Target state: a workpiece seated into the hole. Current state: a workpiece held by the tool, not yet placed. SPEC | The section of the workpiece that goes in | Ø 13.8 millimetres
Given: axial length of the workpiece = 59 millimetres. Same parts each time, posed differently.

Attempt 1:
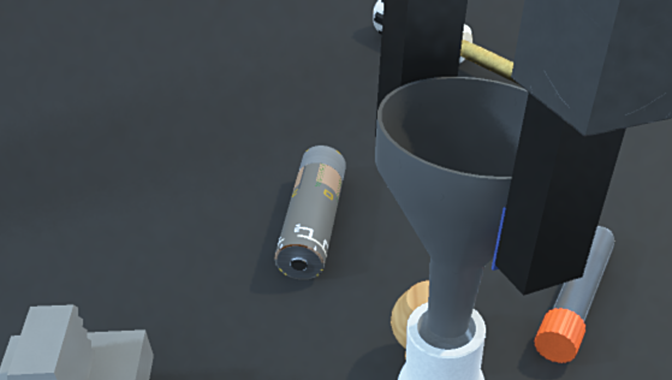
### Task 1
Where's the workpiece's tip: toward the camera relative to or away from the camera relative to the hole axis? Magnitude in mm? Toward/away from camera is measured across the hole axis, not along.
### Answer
0.5 mm away

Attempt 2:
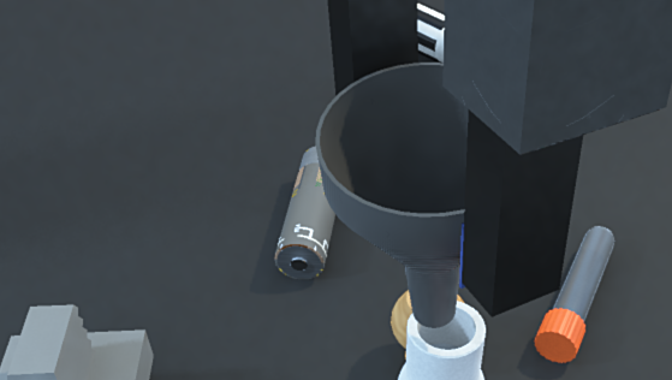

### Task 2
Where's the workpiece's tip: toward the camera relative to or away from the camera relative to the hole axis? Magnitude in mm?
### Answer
2.2 mm toward

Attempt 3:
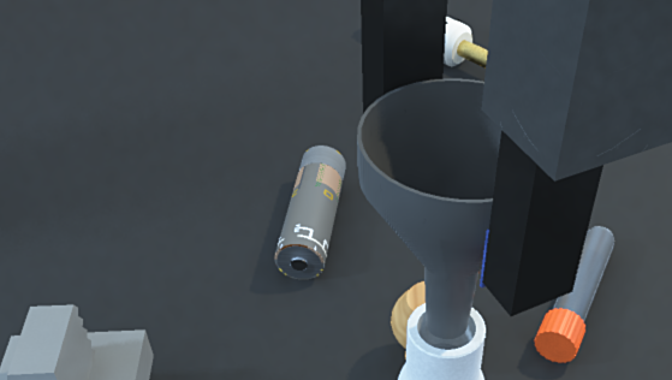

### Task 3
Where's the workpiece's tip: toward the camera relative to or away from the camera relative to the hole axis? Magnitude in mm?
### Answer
0.0 mm

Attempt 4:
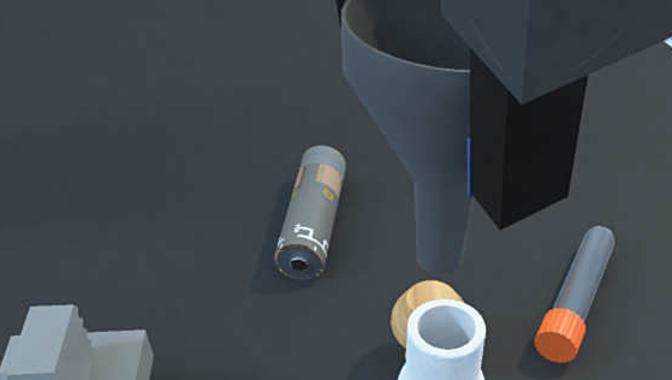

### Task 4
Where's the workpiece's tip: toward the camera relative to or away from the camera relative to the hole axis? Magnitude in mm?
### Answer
1.8 mm toward
